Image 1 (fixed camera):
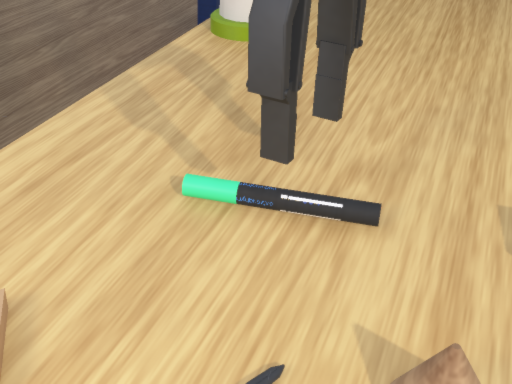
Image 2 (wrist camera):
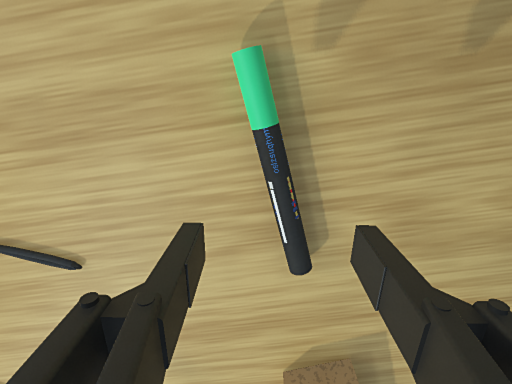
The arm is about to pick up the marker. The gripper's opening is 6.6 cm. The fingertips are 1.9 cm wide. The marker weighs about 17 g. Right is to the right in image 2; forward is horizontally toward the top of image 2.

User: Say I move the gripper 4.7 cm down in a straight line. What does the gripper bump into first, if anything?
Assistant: Nothing
